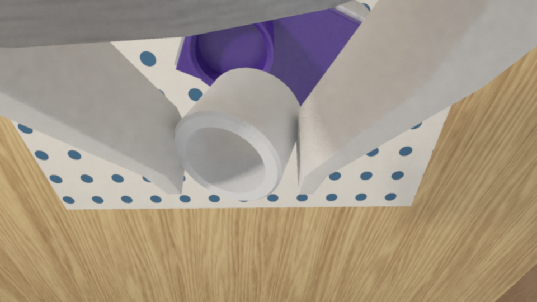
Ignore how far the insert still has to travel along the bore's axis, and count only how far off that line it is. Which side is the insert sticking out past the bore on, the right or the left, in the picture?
right

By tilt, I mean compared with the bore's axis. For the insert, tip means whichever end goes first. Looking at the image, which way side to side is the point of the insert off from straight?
Right

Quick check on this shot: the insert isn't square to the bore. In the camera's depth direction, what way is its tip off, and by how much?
Toward the camera, 6°
